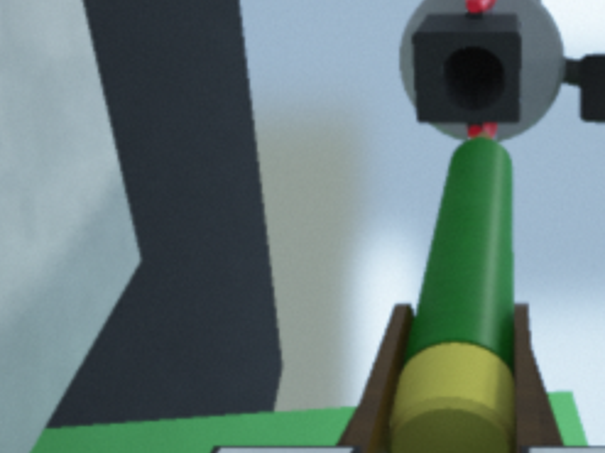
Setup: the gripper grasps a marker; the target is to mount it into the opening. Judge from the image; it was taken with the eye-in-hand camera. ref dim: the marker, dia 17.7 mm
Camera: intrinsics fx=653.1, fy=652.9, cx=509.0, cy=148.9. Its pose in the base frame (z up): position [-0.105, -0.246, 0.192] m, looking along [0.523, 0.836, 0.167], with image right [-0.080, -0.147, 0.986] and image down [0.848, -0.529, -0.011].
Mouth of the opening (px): [473, 79]
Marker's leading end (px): [484, 133]
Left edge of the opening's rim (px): [440, 73]
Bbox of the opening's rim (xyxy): [440, 46, 506, 110]
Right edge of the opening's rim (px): [505, 84]
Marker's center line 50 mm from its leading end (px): [477, 199]
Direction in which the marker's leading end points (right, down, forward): [0.00, -0.35, 0.94]
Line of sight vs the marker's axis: 19 degrees
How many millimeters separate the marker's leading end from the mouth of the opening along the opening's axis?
Can't tell exactly from nearly end-on: probably 15 to 40 mm. A side view would help.
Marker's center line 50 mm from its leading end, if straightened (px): [477, 199]
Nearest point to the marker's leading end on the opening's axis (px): [468, 102]
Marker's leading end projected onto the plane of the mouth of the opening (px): [487, 106]
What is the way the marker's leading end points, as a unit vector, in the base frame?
[0.19, 0.97, 0.16]
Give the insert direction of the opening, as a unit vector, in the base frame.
[0.19, 0.97, 0.16]
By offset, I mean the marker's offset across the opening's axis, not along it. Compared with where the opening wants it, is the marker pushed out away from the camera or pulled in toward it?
Pushed out
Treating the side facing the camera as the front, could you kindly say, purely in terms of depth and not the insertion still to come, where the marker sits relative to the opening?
Behind it
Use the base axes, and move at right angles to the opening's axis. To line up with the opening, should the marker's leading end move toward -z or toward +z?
-z
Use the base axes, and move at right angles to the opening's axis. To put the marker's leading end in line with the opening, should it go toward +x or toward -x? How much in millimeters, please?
-x, 9.4 mm
